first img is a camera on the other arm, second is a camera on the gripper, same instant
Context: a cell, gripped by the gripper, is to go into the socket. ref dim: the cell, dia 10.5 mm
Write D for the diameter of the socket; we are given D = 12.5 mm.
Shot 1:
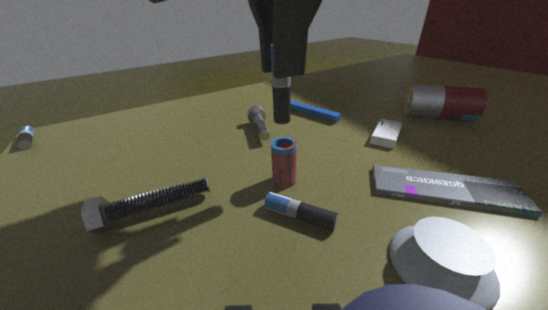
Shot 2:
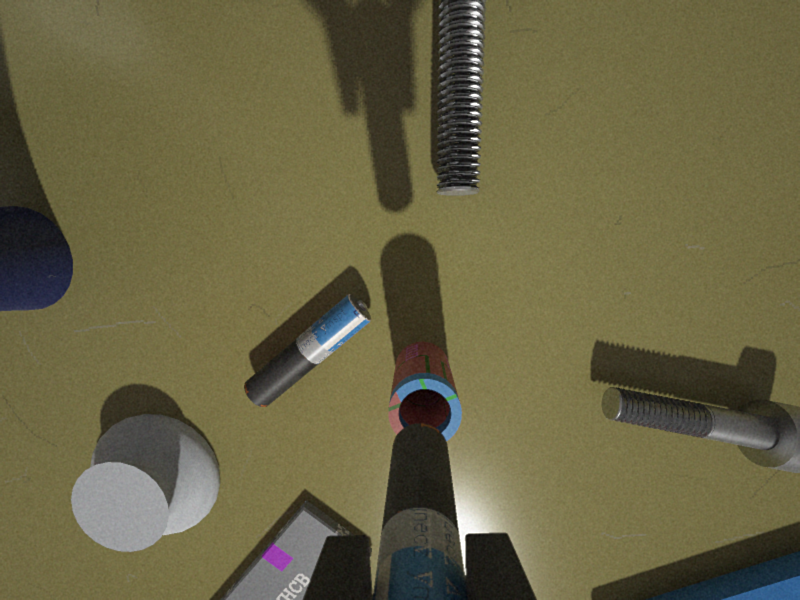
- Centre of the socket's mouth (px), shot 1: [283, 143]
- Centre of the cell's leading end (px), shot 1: [282, 121]
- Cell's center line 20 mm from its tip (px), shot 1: [281, 89]
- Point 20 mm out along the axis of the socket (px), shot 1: [283, 115]
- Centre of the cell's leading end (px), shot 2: [420, 447]
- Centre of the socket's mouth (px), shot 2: [424, 413]
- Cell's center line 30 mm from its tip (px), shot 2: [420, 597]
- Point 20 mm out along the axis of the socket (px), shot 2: [427, 464]
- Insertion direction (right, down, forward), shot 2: [0.04, -0.16, 0.99]
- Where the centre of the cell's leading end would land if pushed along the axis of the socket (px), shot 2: [419, 408]
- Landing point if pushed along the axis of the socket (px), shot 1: [282, 144]
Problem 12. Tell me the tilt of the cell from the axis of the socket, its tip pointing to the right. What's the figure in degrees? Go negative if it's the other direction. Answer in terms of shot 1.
0
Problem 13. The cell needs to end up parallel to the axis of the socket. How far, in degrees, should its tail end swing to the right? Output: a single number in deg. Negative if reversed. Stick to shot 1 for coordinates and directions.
0
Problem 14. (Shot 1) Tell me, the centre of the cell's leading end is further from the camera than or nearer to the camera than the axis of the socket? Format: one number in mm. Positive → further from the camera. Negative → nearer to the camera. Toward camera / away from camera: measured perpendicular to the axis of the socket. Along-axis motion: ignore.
-1.8
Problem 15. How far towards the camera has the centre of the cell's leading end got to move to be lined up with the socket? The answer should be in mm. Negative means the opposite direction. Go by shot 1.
-1.8
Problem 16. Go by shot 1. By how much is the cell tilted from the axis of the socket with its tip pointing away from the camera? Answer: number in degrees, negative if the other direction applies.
1
